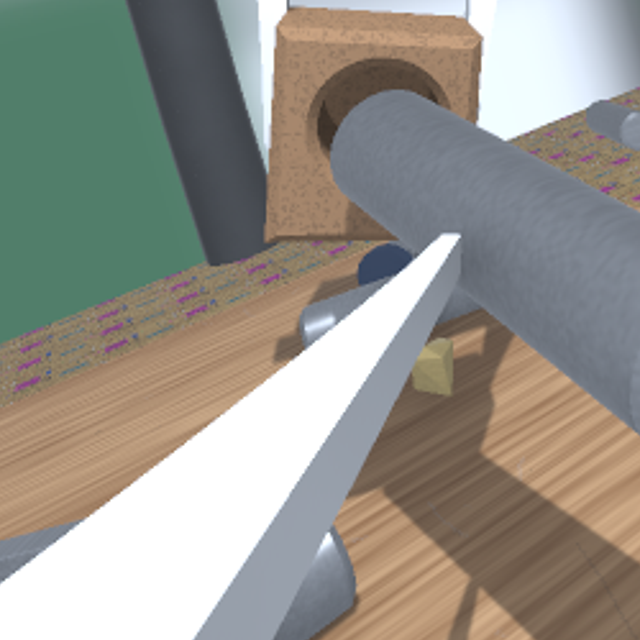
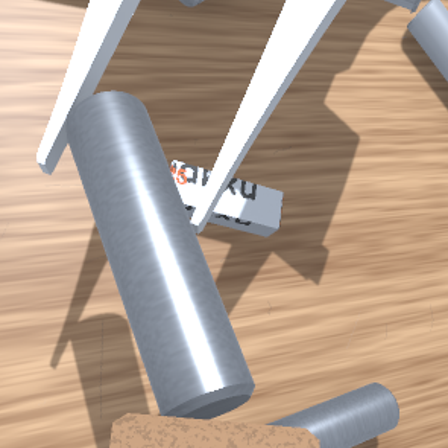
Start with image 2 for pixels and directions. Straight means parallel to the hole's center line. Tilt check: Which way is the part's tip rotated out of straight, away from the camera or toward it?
The tip is rotated 4° toward the camera.
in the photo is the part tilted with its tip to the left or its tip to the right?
right
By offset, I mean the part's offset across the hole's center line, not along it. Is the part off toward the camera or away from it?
away
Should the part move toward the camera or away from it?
toward
